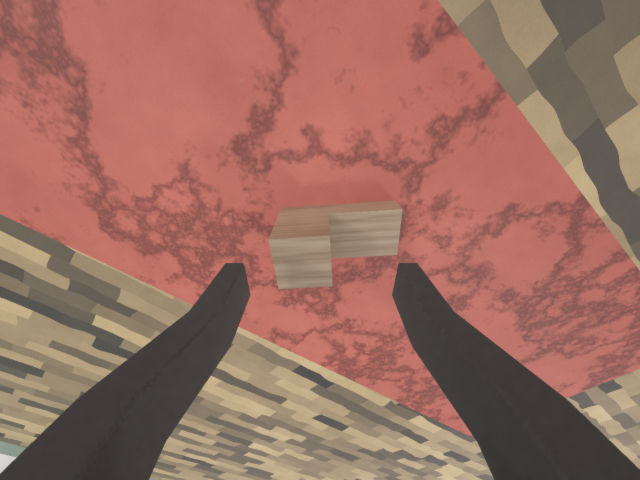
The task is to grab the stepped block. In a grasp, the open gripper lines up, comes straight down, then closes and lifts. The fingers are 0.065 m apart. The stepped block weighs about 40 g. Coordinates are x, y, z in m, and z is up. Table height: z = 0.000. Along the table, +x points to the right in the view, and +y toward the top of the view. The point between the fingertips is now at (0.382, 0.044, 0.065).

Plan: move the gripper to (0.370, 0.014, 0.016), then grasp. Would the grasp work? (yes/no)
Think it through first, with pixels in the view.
Open fingertips: (256, 269) and (350, 269)
Their height above the table: 0.016 m
Way in: clear.
The fingers overlap it by 0.028 m from their tips.
They only catch its edge, so the first finger pushes it aside.
Answer: no

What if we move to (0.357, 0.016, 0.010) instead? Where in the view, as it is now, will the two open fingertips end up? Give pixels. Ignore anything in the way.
(240, 262) and (330, 261)

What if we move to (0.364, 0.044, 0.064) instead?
(206, 278) and (351, 278)

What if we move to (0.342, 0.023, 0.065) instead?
(171, 314) and (304, 314)

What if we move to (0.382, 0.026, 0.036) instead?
(266, 273) and (376, 273)

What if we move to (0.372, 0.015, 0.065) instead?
(237, 326) and (365, 326)

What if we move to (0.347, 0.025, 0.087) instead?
(150, 354) and (312, 354)

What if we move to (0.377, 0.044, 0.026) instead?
(256, 237) and (366, 237)

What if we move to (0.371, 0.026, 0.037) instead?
(246, 274) and (356, 274)
